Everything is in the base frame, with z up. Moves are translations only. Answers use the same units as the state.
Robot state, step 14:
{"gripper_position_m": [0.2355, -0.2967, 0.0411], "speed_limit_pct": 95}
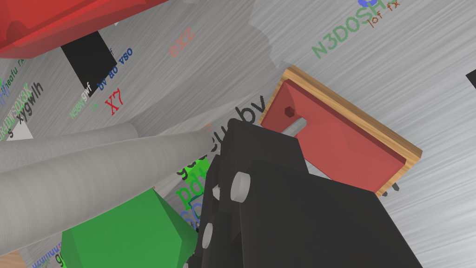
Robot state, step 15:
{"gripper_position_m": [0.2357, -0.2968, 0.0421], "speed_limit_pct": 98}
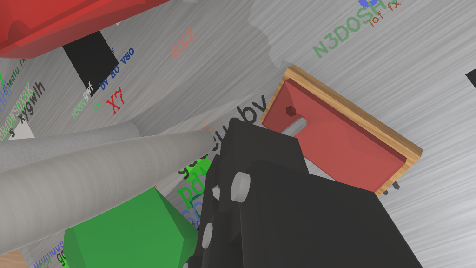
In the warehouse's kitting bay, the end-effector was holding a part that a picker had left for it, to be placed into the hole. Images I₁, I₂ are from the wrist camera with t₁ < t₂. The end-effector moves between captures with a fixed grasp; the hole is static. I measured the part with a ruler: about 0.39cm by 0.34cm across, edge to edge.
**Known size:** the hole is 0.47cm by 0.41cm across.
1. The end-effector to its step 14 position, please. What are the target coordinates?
[0.2355, -0.2967, 0.0411]
